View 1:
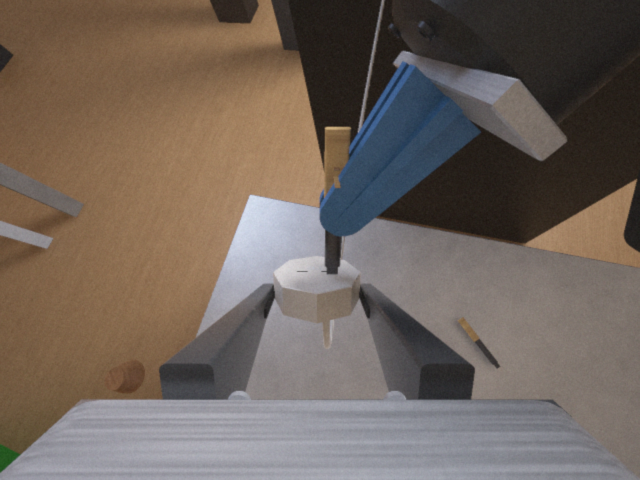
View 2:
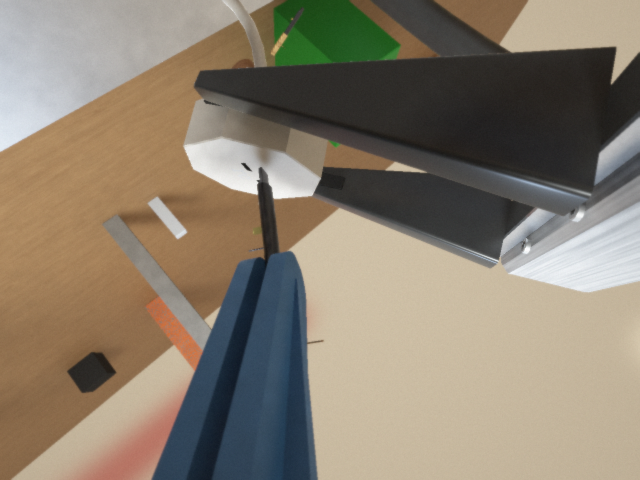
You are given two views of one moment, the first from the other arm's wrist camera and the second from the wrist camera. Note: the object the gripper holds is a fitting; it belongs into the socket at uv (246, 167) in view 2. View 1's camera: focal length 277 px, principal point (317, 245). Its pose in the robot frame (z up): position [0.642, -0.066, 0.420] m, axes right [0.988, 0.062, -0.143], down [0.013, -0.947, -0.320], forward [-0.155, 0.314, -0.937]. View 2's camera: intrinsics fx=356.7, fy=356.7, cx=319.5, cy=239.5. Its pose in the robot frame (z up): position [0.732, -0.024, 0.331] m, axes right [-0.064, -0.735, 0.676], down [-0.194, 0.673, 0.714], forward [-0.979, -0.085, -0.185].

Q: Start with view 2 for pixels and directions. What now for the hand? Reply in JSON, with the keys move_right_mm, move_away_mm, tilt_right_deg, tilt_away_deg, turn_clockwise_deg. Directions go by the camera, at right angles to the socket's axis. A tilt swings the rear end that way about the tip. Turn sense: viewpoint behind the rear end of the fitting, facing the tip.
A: {"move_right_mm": -5.3, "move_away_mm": 5.4, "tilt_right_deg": -17, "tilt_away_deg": 9, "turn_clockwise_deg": 0}
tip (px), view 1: (331, 273)
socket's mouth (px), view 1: (326, 271)
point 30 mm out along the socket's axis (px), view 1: (327, 216)
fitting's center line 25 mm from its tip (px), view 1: (333, 233)
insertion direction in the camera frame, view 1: [0.00, 0.94, 0.33]
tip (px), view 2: (262, 171)
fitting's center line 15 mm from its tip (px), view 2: (267, 215)
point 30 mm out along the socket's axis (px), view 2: (225, 256)
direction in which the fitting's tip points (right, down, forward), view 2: [-0.15, -0.95, 0.28]
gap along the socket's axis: 2.0 mm
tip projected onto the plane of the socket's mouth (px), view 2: (264, 165)
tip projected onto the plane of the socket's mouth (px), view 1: (331, 277)
